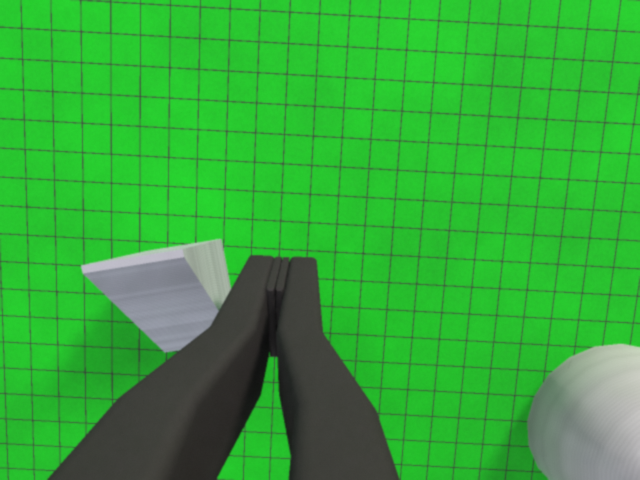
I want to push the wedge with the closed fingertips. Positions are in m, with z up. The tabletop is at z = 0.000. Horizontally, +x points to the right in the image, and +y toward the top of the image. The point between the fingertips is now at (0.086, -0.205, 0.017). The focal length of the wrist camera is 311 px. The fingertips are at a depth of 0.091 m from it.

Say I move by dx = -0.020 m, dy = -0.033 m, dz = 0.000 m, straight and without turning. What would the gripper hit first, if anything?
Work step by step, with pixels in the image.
Path of the gripper's tip: (283, 289) to (218, 398)
Height above the table: 0.017 m to 0.017 m
Nothing is in the way.
Answer: Nothing

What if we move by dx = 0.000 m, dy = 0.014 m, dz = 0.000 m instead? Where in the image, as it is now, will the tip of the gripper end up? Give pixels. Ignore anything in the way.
(283, 242)
